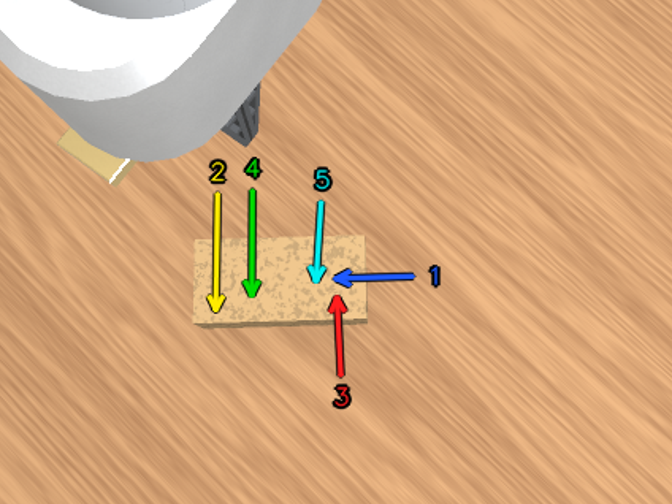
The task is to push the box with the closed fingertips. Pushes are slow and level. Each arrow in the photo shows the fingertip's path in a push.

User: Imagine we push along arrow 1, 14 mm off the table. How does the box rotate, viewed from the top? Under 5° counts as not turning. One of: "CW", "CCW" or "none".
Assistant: none
